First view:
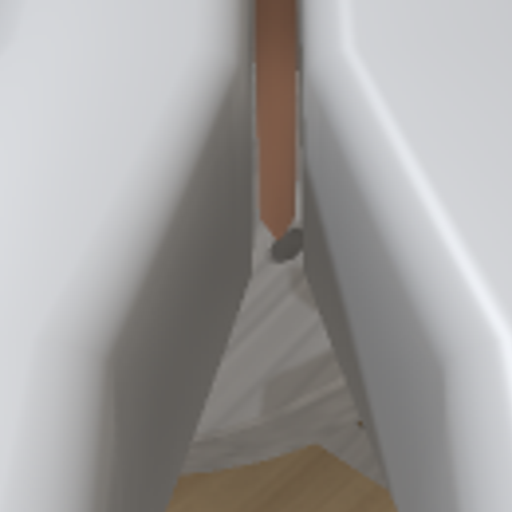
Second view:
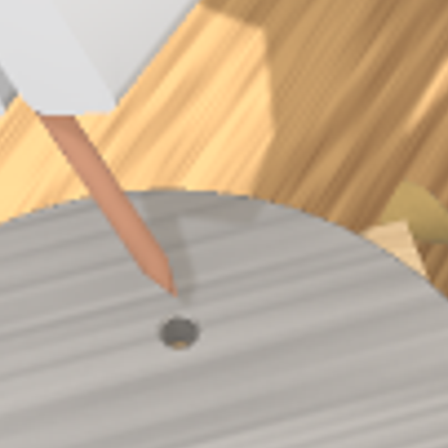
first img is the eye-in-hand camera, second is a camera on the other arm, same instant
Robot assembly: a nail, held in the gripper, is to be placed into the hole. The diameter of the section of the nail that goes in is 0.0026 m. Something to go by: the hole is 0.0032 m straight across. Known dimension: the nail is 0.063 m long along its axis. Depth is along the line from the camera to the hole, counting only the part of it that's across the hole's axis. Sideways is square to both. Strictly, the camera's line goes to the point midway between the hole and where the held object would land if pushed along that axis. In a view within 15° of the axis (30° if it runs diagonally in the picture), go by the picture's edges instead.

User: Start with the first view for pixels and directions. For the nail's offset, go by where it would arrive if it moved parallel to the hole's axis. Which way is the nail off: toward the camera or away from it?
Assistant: Toward the camera, 2 mm.
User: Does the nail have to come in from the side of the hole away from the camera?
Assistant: No
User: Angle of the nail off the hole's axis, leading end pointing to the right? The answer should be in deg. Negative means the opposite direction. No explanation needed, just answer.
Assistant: -21
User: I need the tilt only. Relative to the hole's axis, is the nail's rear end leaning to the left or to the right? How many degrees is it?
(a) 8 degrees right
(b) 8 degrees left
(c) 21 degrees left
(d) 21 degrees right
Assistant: d
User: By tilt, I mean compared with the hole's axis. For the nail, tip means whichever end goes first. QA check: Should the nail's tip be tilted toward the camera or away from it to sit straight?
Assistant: The tip should be tilted 26° toward the camera.
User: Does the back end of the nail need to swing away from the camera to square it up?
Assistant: Yes
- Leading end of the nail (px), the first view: [277, 238]
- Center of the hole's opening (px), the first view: [285, 242]
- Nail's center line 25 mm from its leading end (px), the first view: [275, 43]
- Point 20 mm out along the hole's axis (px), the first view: [128, 96]
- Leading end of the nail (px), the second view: [175, 294]
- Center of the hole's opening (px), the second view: [178, 330]
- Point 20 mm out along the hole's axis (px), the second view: [170, 213]
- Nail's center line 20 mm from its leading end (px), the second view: [65, 130]
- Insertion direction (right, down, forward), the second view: [-0.03, 0.48, 0.88]
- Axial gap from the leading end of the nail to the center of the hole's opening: 3 mm
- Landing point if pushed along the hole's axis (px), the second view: [176, 309]
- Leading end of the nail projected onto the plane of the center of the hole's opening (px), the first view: [298, 256]
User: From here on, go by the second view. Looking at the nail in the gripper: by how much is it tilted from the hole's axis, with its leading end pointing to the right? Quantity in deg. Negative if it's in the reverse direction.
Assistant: 24
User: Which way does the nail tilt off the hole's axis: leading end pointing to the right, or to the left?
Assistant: Right
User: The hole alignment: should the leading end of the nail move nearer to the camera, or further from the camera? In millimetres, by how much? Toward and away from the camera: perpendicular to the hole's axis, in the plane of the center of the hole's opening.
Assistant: Nearer, 2 mm
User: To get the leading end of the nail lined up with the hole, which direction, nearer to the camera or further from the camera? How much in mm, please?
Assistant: Nearer, 2 mm
